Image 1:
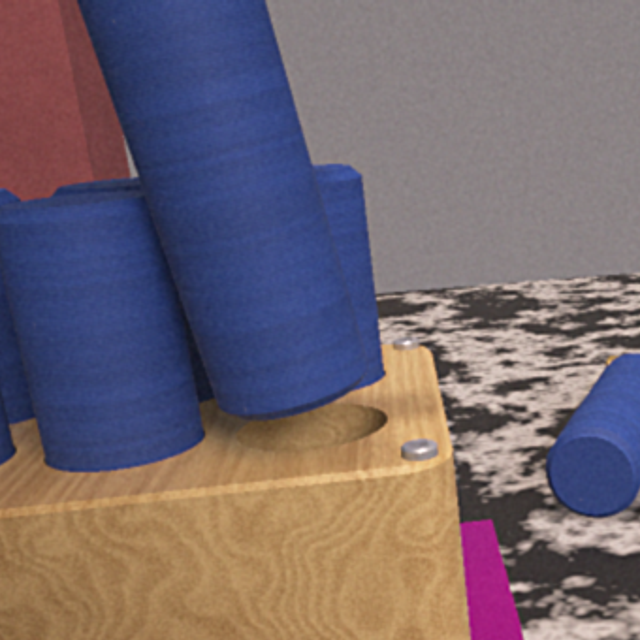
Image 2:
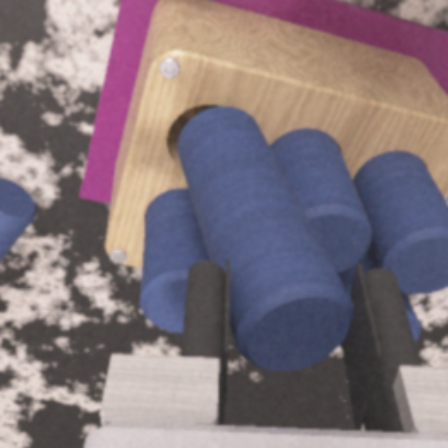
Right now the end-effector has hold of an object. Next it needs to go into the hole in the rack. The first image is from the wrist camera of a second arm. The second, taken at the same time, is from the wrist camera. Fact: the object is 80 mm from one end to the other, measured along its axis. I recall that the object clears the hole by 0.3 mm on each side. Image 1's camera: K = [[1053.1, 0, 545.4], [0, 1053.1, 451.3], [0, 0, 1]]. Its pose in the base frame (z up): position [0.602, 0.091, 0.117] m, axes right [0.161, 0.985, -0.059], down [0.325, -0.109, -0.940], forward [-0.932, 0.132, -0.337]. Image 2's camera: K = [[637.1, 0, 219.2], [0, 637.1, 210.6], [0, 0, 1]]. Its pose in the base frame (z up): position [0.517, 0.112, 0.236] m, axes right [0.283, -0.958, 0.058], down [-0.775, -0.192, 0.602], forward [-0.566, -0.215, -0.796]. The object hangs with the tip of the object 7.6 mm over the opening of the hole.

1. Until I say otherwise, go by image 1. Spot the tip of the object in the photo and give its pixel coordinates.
(297, 394)

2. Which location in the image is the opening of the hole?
(313, 426)

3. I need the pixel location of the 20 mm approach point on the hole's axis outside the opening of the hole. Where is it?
(297, 316)

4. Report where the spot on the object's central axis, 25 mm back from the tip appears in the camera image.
(253, 253)

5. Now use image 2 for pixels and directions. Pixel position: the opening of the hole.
(208, 141)

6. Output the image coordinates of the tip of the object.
(218, 141)

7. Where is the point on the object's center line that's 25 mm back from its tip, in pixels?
(237, 187)

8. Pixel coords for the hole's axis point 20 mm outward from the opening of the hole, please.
(211, 176)

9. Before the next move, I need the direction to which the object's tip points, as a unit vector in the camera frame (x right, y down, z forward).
[-0.21, -0.59, 0.78]

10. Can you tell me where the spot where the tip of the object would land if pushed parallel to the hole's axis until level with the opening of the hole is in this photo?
(217, 129)

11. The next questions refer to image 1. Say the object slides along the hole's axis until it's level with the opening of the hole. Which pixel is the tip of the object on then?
(303, 435)

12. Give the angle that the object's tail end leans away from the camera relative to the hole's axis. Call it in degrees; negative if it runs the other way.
-1.5

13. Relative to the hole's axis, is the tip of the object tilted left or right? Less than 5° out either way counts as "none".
right

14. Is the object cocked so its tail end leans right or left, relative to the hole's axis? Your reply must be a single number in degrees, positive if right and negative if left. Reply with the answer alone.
-8.8

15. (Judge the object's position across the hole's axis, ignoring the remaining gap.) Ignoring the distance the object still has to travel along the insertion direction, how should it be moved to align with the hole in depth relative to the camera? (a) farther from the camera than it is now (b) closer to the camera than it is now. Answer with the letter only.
a

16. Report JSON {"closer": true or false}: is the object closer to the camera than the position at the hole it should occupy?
{"closer": true}
